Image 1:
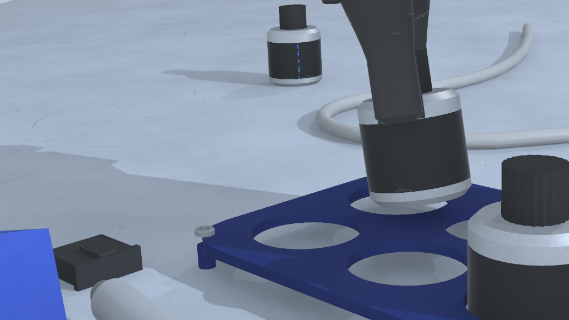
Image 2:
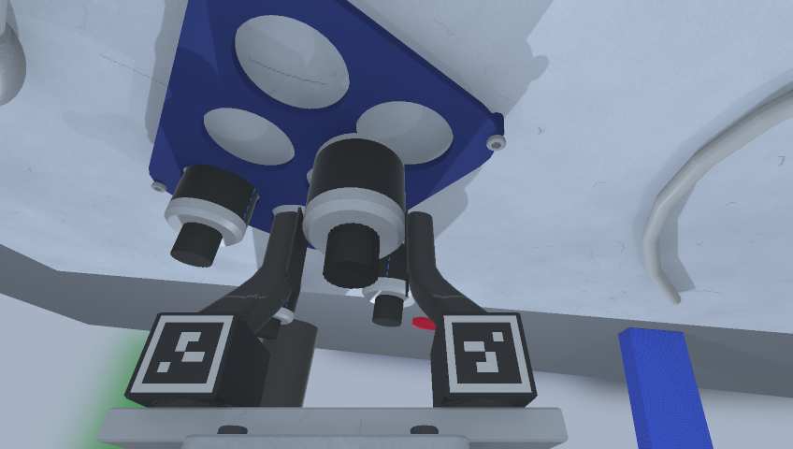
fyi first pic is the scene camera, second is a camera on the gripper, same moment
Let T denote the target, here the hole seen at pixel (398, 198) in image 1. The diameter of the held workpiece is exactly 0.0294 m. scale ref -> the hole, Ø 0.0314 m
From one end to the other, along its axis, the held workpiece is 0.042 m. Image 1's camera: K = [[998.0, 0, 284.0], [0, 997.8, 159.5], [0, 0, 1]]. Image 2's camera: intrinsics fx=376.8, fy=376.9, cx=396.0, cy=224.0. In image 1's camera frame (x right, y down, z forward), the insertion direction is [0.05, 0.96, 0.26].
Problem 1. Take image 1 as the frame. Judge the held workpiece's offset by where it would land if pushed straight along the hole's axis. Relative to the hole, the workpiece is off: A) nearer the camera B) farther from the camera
A
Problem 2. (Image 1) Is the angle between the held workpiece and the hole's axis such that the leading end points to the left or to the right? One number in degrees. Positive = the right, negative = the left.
7
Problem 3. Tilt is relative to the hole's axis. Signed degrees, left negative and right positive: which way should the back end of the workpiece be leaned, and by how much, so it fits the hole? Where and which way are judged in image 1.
+7°
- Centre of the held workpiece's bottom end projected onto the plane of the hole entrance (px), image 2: (362, 153)
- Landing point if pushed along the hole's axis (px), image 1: (421, 213)
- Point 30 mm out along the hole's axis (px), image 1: (396, 102)
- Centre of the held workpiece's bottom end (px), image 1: (421, 197)
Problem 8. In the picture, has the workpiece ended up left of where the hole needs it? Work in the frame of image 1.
No
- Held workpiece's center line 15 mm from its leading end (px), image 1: (414, 146)
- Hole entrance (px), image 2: (403, 140)
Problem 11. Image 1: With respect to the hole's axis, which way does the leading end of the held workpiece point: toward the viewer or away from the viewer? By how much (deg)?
7° toward
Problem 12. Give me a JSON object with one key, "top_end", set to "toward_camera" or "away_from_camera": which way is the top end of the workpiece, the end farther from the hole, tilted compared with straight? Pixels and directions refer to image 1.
{"top_end": "away_from_camera"}
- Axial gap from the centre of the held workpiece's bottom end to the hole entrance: 4.8 mm
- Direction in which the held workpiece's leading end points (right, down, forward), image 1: [0.16, 0.98, 0.12]
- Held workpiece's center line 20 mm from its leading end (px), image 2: (356, 210)
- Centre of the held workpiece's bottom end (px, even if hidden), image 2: (360, 164)
